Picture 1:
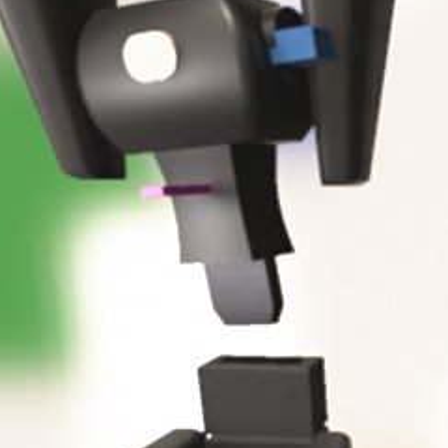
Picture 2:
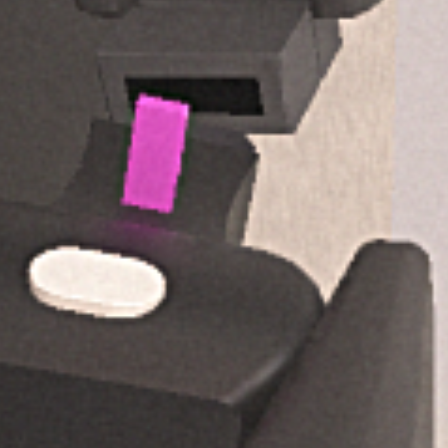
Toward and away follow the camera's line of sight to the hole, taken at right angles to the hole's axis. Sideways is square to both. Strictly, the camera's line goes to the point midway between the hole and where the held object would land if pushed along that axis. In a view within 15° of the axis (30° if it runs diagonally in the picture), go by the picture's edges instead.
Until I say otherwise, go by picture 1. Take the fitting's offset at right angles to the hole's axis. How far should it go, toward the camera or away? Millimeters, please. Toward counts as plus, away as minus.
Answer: +1.6 mm
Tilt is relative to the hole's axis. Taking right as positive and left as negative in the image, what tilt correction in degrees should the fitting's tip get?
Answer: -6°
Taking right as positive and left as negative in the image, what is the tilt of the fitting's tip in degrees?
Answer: 6°
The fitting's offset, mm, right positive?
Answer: -1.1 mm
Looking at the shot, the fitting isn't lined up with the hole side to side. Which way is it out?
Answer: Left
